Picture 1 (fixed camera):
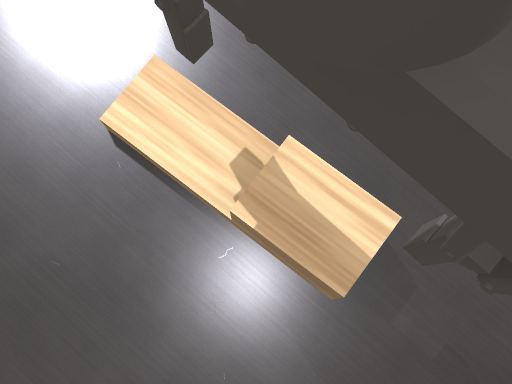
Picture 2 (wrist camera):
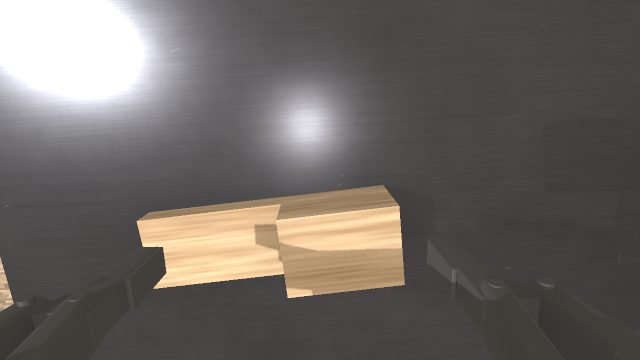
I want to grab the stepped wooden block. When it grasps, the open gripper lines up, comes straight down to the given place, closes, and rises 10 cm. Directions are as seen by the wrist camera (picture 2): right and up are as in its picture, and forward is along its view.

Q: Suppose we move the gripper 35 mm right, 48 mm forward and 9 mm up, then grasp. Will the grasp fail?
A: No
